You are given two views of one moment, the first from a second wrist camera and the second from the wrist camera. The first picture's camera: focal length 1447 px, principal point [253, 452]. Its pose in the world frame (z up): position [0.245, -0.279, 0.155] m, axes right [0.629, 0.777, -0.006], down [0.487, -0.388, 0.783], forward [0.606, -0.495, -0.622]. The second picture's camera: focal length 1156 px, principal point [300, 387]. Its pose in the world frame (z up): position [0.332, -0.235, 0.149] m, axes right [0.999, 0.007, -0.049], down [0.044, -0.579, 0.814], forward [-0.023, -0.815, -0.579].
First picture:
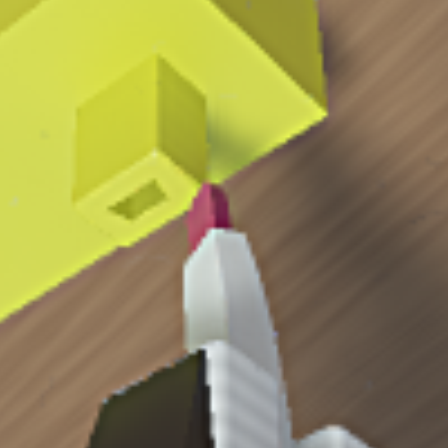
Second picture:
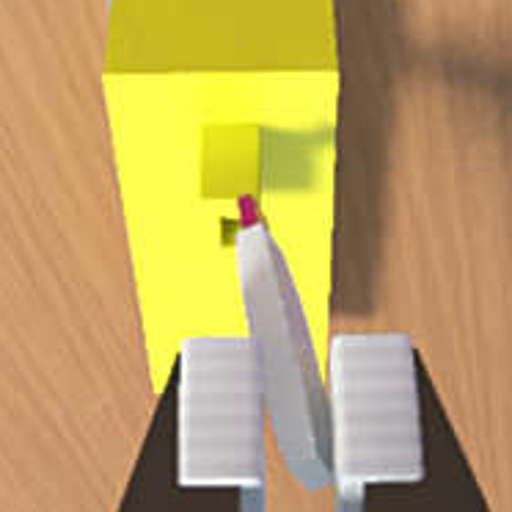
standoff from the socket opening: 0.4 mm
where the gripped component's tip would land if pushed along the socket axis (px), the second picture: [250, 199]
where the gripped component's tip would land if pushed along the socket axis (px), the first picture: [204, 189]
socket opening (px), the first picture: [140, 203]
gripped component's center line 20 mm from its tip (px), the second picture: [277, 316]
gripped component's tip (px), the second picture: [250, 201]
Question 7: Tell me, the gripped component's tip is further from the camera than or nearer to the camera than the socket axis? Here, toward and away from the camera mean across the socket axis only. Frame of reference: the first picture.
nearer
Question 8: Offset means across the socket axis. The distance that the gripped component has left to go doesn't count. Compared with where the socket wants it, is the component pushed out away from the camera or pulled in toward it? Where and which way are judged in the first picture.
Pulled in
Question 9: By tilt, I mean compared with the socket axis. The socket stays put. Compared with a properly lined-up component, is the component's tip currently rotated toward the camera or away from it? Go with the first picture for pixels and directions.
The tip is rotated 7° toward the camera.
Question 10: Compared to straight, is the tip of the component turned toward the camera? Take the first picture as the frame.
Yes
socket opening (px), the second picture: [230, 233]
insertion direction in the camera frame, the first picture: [-0.04, -0.82, 0.57]
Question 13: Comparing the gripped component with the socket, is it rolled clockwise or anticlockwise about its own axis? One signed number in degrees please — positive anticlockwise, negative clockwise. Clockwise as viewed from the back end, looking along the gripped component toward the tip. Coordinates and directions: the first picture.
+25
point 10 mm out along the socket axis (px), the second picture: [230, 288]
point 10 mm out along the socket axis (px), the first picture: [140, 274]
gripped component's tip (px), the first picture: [204, 191]
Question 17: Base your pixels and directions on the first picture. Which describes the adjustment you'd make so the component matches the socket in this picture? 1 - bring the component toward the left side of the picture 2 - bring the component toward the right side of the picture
1
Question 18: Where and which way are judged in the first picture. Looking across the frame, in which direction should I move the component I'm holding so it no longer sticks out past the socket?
To the left.
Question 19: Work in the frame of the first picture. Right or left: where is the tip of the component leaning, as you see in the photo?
left
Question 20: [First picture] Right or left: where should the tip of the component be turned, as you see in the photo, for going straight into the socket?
right
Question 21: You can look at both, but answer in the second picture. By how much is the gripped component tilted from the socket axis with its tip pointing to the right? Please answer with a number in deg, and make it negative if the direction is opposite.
-9
